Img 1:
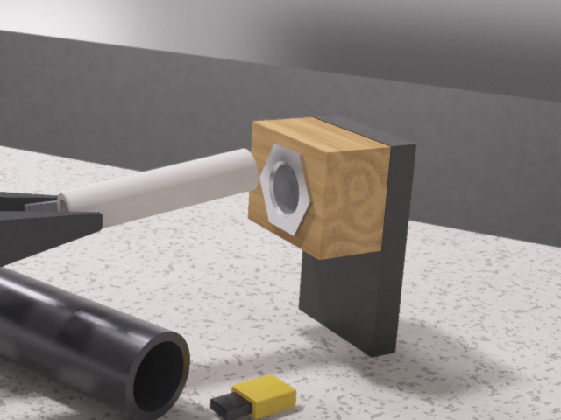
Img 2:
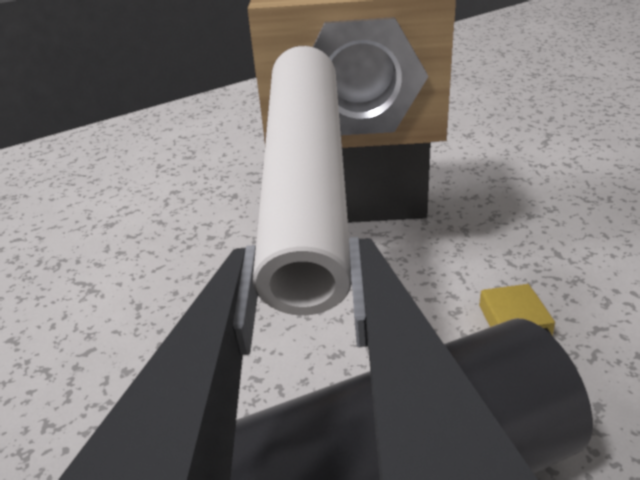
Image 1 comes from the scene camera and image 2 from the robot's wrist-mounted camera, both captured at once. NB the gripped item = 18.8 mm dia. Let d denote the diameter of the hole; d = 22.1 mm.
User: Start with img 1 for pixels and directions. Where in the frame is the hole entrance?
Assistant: (283,189)

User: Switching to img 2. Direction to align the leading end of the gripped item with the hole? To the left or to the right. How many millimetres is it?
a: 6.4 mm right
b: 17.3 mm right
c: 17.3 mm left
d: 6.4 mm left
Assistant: b

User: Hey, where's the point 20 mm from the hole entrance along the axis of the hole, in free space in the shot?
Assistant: (366,104)

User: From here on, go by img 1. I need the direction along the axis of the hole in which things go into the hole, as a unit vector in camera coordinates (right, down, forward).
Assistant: [0.85, -0.10, 0.51]

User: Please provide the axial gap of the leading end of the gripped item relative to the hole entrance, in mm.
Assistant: 8.4 mm

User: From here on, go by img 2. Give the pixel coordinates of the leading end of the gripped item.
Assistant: (304,76)

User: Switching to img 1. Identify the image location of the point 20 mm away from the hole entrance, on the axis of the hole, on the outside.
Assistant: (243,193)

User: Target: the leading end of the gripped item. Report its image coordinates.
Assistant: (247,169)

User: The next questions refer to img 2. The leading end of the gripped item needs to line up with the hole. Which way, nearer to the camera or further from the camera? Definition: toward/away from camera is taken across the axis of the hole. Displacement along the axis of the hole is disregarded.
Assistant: further

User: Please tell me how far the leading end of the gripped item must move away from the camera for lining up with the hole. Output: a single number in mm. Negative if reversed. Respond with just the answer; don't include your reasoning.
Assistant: 5.6

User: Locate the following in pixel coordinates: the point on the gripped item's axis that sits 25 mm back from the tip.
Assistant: (303,120)

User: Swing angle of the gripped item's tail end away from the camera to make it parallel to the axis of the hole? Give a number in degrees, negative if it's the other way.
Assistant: -8

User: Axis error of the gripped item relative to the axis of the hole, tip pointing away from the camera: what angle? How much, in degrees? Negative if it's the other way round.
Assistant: -8

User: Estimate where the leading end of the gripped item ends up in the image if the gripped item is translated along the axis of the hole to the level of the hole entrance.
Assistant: (304,67)

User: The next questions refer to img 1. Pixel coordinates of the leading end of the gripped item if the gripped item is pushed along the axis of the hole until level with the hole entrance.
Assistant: (264,167)

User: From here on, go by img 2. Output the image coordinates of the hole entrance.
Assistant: (361,80)

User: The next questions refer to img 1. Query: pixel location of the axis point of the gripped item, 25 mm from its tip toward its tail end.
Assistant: (197,181)

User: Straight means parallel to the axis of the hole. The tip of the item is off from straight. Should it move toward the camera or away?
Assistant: away
